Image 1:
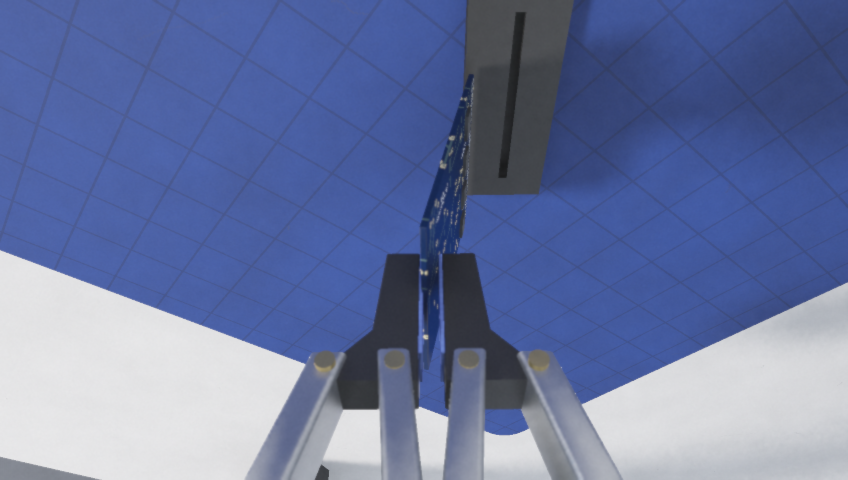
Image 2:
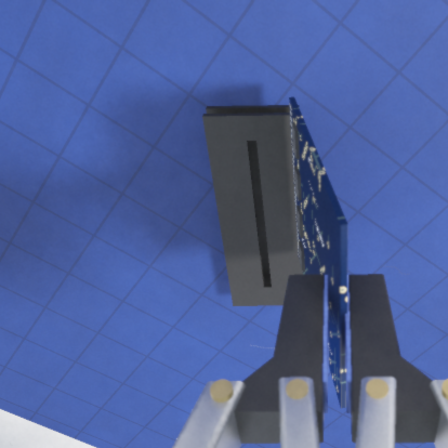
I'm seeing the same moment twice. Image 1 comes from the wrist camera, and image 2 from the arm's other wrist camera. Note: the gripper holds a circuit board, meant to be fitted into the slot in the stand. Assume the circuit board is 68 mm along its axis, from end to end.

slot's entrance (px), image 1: [510, 105]
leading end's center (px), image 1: [467, 153]
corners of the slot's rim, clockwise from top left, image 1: [515, 12], [526, 11], [506, 177], [498, 177]
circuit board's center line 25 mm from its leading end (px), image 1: [454, 200]
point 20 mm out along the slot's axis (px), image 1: [517, 141]
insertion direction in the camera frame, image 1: [0.00, -0.72, 0.69]
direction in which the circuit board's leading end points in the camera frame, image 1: [0.22, -0.70, 0.68]
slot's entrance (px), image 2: [260, 220]
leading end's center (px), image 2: [296, 184]
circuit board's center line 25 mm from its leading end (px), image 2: [310, 226]
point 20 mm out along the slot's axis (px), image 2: [254, 255]
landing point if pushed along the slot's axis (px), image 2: [296, 178]
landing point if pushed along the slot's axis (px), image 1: [466, 147]
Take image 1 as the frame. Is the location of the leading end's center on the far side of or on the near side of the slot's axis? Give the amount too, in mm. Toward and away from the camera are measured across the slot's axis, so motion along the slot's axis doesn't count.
13.7 mm to the far side
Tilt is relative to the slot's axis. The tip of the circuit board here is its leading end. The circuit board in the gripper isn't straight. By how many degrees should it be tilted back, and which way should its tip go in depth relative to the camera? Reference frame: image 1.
3°, tip toward the camera
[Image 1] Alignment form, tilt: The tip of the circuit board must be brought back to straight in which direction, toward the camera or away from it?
The tip must be brought back 3° toward the camera.
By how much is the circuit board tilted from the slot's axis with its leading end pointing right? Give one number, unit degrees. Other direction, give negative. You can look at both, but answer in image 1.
12
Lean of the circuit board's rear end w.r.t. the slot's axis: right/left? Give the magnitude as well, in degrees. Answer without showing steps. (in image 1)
12° left
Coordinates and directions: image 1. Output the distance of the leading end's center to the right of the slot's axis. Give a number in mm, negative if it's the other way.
-16.4
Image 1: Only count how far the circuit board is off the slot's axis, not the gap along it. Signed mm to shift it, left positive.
-16.4 mm
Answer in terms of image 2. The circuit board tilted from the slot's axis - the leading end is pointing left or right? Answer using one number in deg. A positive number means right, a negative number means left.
-12
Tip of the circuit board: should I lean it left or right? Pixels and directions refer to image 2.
Right.
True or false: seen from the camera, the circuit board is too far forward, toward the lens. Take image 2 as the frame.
True
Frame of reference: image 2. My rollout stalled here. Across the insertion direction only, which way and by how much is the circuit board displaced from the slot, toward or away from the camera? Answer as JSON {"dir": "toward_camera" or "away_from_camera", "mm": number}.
{"dir": "toward_camera", "mm": 18.8}
